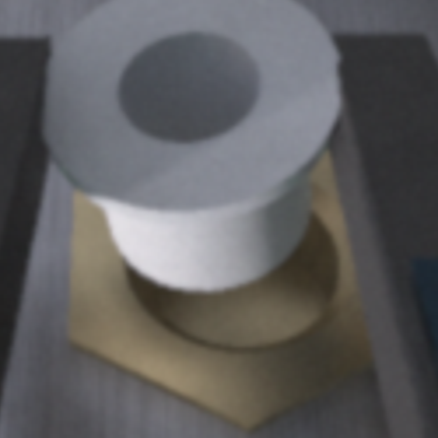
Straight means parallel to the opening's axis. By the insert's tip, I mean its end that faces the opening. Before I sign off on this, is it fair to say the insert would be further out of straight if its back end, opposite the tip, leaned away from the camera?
No
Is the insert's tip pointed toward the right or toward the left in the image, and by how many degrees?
Toward the right, 6°
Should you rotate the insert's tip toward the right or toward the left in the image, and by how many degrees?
Toward the left, 6°
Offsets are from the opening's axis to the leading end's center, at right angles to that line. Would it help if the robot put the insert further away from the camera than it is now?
No
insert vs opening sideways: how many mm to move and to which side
3.5 mm, right
